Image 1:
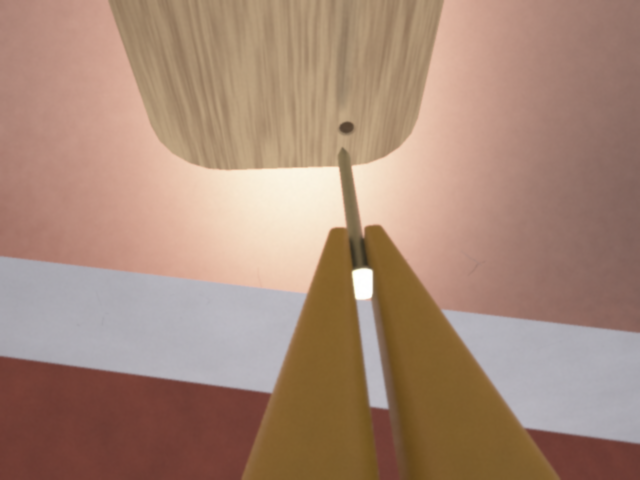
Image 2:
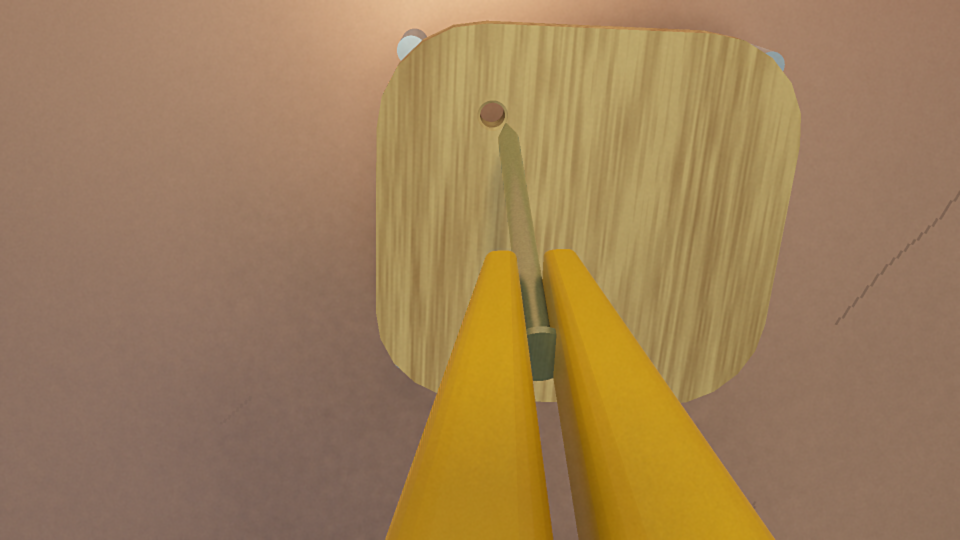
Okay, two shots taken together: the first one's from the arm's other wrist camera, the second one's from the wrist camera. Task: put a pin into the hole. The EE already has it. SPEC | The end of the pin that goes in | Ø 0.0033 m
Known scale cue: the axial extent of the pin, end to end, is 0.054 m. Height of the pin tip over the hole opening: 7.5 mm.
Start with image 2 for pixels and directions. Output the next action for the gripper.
Swing the pin's back end 16 degrees up in the image, pivoting on its tip. Move the pin 0.19 cm left. Then push it straight in.
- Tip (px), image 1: (342, 147)
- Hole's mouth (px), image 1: (346, 128)
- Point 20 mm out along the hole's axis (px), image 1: (353, 180)
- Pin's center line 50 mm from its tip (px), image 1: (360, 268)
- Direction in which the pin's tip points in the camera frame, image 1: [-0.03, -0.61, 0.79]
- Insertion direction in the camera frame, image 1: [-0.06, -0.81, 0.59]
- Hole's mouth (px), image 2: (492, 115)
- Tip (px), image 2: (506, 124)
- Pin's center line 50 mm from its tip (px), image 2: (535, 330)
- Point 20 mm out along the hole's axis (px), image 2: (498, 141)
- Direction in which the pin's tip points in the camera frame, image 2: [-0.03, -0.61, 0.79]
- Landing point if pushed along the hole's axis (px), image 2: (503, 115)
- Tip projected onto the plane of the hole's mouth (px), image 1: (340, 129)
